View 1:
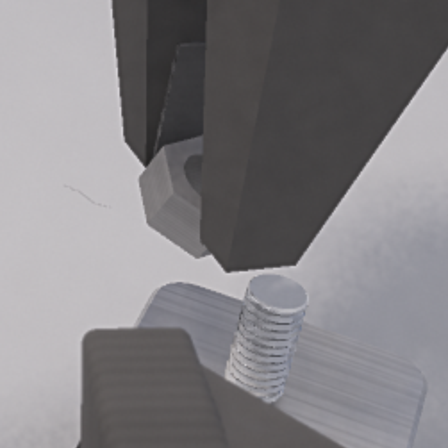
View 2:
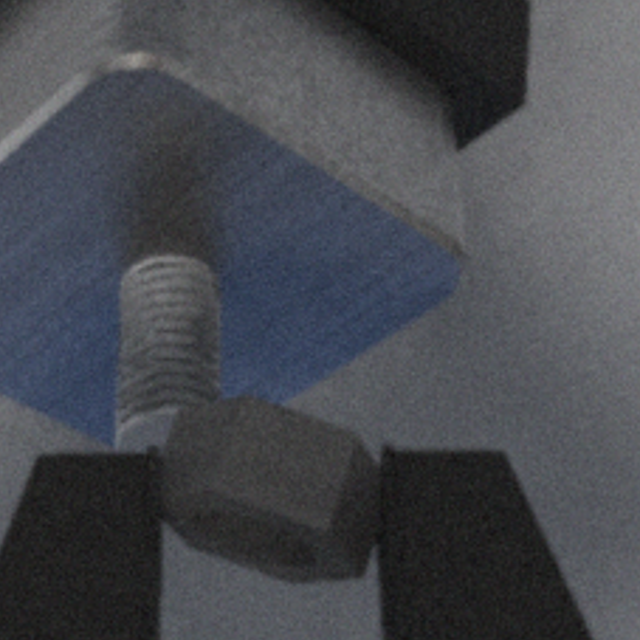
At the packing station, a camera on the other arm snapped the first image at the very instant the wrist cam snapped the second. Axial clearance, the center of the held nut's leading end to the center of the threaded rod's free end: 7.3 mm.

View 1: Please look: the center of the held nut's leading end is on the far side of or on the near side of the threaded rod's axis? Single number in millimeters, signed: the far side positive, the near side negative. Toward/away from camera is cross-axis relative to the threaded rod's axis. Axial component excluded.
0
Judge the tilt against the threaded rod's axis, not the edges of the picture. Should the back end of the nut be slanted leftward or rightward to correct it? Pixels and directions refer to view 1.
It should be slanted leftward.
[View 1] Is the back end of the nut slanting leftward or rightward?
It slants rightward.
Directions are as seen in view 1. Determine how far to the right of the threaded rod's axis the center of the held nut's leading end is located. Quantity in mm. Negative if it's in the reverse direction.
-13
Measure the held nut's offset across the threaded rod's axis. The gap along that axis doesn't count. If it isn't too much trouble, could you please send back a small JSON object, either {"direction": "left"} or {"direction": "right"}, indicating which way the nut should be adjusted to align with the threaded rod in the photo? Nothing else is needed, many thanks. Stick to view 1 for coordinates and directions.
{"direction": "right"}
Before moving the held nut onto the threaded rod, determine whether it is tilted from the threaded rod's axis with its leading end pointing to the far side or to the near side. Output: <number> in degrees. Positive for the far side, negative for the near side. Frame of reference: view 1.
9
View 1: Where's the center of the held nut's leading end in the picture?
(185, 213)
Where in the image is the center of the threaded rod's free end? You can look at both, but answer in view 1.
(278, 291)
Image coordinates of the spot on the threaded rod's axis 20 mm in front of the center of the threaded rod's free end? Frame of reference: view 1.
(315, 156)
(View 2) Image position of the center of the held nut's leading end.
(286, 445)
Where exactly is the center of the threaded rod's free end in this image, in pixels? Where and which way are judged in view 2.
(168, 446)
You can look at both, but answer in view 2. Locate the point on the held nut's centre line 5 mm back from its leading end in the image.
(262, 514)
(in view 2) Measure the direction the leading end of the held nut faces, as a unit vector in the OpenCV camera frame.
[0.32, -0.88, 0.36]
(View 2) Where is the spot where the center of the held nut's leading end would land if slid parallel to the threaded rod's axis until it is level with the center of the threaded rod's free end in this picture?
(283, 355)
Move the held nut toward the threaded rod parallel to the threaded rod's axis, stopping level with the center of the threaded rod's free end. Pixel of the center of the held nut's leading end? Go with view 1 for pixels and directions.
(174, 261)
